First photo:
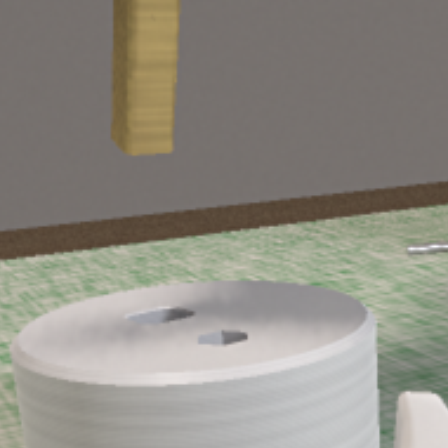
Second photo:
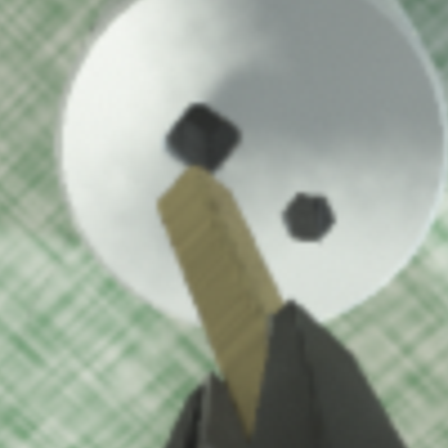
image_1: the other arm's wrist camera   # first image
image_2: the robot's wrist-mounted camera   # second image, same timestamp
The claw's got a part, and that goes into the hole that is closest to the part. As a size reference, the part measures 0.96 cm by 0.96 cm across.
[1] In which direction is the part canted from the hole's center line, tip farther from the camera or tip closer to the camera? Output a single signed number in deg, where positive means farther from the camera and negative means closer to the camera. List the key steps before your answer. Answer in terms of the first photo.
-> If it were straight, the part would be seen about 85° from end-on
It's seen about 69° from end-on
Its back end leans 85 - 69 = 16° closer to the camera, so its tip points farther from the camera
Answer: 16
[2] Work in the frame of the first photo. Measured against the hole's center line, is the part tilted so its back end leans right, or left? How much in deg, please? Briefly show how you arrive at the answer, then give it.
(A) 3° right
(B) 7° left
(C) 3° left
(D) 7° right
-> Tip at (141, 144)
20 mm back along its center line: (145, 38)
If it were straight, that would be at (130, 33)
The difference has a component of 14.4 px right
At about 5.66 px/mm, that's 14.4 / 5.66 = 2.5 mm
Its back end leans asin(2.5 / 20) = 7° that way, so its tip points left
Answer: D
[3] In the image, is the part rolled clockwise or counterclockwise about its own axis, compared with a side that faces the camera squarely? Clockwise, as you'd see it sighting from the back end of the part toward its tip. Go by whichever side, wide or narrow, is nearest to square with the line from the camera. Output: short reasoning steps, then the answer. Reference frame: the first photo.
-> Across its tip, its midline runs from (117, 145) to (165, 142)
Square to the camera, that would run from (115, 142) to (167, 146)
So it's rolled about 22° counterclockwise
Answer: counterclockwise
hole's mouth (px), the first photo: (159, 314)
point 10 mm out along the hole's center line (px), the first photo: (154, 265)
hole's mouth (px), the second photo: (201, 140)
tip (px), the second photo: (194, 200)
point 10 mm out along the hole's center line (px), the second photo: (199, 156)
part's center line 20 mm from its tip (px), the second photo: (224, 269)
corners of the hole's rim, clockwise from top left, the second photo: (194, 98), (245, 134), (207, 182), (157, 146)
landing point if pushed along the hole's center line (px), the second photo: (201, 140)
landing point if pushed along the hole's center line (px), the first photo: (159, 314)
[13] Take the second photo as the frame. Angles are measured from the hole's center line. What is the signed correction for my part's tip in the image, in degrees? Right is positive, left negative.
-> 15°
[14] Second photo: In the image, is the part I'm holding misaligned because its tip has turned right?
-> No
